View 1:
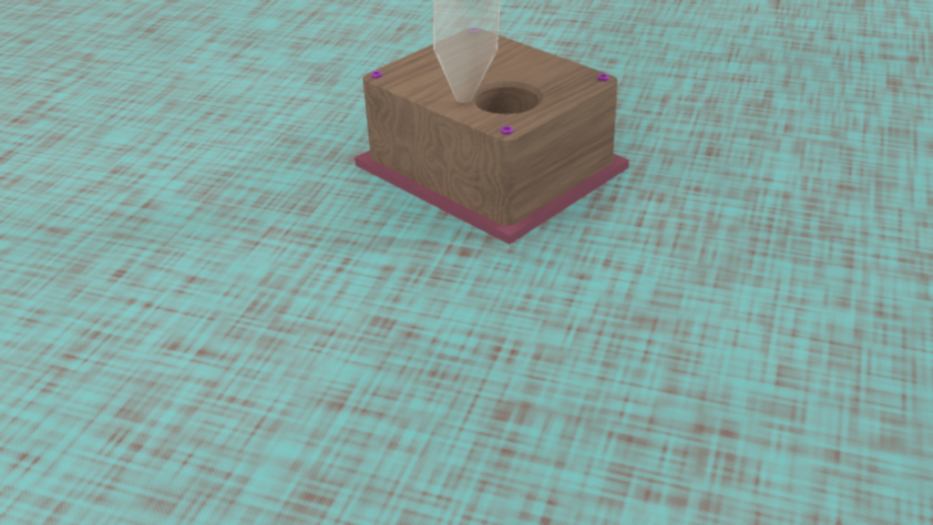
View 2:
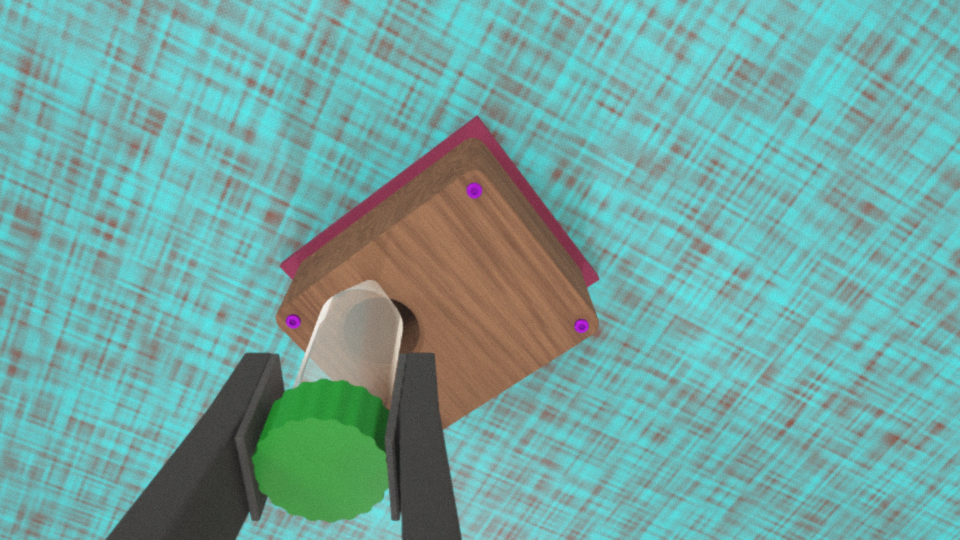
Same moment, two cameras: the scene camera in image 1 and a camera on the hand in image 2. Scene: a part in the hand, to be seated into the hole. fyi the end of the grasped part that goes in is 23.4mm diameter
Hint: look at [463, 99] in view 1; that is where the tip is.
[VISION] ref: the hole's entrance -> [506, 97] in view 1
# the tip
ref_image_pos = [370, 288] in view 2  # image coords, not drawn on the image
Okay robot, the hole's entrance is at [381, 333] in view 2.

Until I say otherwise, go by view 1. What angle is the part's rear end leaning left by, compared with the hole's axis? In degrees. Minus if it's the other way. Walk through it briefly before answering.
Tip at [463, 99]
30 mm back along its center line: [466, 25]
If it were straight, that would be at [460, 24]
The difference has a component of 5.1 px right
At about 2.76 px/mm, that's 5.1 / 2.76 = 1.8 mm
Its rear end leans asin(1.8 / 30) = 3° that way, so its tip points left
So: -3
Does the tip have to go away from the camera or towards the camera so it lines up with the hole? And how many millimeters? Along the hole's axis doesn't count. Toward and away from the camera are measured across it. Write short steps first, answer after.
View 1: tip at [463, 99], hole at [506, 97]
View 2: tip at [370, 288], hole at [381, 333]
Let g be the gap along the axis, d the offset away from view 1's camera, and s the offset to the right in view 1
s ≈ -16.5 mm
In view 1 it looks -0.6 mm out along the axis: 0.89 g + 0.45 d + 0.01 s = -0.6
In view 2 it looks -5.7 mm across the axis (right is positive): 1.0 d + 0.06 s = -5.7
Solving: g = 1.9 mm, d = -4.7 mm
So: 4.7 mm away
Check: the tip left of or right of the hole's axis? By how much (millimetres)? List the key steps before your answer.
Tip at [463, 99], hole at [506, 97]
Gap along the axis ≈ 1.9 mm
Pushed straight in, it lands at [463, 104]
Its miss has a component of 43.2 px left
Scale that way ≈ 2.61 px/mm
Offset = 43.2 / 2.61 = 16.6 mm
So: 16.6 mm left
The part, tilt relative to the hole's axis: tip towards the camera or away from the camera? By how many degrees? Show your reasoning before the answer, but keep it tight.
Tip at [463, 99]
30 mm back along its center line: [466, 25]
If it were straight, that would be at [460, 24]
The difference has a component of 0.5 px towards the camera
At about 1.1 px/mm, that's 0.5 / 1.1 = 0.5 mm
Its rear end leans asin(0.5 / 30) = 1° that way, so its tip points away from the camera
So: 1 degree away
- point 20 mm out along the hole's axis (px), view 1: [506, 48]
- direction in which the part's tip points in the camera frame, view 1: [-0.03, 0.80, 0.60]
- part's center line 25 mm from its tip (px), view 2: [358, 333]
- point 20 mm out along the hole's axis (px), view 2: [374, 367]
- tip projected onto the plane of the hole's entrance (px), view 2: [371, 285]
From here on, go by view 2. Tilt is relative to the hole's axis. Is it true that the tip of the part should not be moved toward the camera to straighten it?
Yes
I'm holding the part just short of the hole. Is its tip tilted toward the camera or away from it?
Toward the camera.
